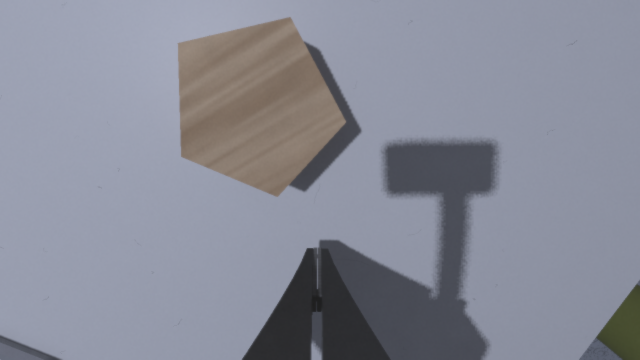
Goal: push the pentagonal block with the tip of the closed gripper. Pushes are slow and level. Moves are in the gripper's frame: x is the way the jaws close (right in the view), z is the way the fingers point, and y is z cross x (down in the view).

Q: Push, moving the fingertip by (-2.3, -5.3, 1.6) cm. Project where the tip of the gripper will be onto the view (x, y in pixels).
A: (271, 155)

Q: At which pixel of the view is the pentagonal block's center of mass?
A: (262, 111)

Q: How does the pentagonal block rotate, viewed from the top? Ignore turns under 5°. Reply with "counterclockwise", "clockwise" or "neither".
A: clockwise

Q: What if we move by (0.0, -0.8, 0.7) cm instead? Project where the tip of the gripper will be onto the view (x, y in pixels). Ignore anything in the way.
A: (317, 235)

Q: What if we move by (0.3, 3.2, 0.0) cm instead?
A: (322, 290)

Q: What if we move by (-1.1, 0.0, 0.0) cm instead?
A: (297, 254)
